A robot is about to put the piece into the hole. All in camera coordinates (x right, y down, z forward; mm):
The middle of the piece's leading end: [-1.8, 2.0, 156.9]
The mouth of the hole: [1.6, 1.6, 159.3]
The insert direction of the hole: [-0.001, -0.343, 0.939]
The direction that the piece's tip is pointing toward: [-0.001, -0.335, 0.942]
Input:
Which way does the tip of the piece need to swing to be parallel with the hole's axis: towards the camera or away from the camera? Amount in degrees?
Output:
0°
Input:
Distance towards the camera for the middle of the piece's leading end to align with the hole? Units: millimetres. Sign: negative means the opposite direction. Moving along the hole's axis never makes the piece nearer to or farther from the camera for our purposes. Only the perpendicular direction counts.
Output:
-0.4
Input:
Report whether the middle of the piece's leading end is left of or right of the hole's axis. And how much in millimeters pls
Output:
left, 3.4 mm
